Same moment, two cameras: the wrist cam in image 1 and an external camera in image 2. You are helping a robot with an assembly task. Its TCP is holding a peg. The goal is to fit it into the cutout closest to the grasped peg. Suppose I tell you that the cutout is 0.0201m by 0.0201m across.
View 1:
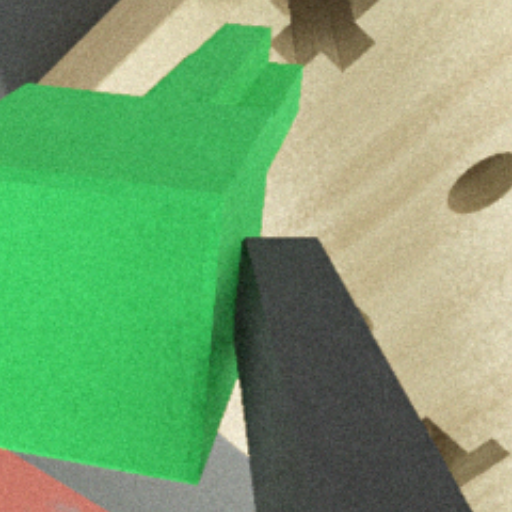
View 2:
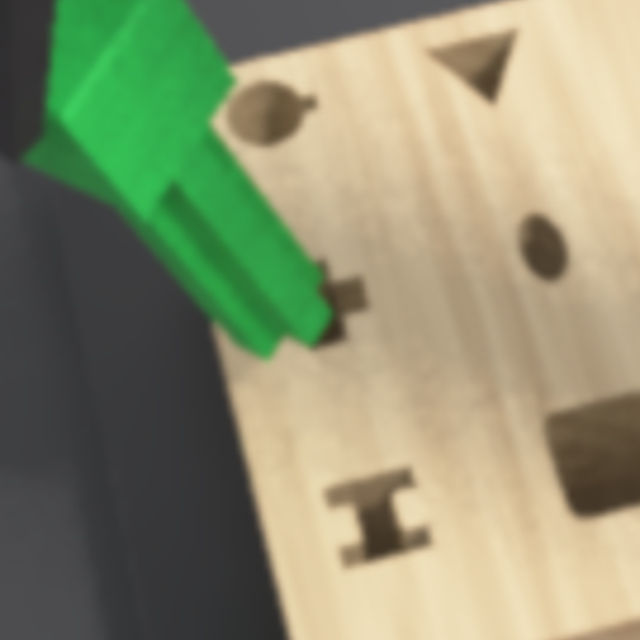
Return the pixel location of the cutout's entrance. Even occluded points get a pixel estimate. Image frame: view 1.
(322, 22)

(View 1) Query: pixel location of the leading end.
(244, 81)

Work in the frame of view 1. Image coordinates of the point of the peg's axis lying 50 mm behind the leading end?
(185, 157)

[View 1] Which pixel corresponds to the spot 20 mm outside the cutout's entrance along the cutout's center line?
(331, 60)

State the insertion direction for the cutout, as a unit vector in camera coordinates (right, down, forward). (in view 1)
[0.09, -0.48, 0.87]

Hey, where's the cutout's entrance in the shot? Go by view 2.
(318, 303)

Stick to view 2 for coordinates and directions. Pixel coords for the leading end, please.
(281, 312)

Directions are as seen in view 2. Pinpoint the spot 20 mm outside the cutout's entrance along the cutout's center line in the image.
(309, 252)

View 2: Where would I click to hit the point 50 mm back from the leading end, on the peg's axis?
(184, 191)

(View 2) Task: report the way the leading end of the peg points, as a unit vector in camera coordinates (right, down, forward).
[0.26, 0.47, 0.84]

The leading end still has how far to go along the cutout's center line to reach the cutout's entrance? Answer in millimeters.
21.8 mm

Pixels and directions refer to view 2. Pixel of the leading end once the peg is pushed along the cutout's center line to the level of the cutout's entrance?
(292, 367)

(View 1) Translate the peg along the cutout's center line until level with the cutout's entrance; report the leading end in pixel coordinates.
(242, 38)

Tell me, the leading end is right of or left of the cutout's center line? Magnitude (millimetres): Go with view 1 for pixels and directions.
left, 15.1 mm

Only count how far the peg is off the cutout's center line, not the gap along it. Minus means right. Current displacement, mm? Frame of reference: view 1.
15.1 mm

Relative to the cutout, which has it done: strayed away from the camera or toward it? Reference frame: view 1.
away

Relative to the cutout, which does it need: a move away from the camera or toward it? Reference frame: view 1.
toward

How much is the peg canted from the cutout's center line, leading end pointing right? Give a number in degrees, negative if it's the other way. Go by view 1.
8

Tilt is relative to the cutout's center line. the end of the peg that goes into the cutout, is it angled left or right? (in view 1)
right

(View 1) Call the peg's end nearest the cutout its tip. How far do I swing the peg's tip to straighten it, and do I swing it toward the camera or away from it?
11°, toward the camera

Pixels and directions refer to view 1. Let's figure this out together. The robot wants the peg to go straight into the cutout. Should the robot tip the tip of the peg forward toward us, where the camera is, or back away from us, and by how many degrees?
Forward toward us, 11 degrees.
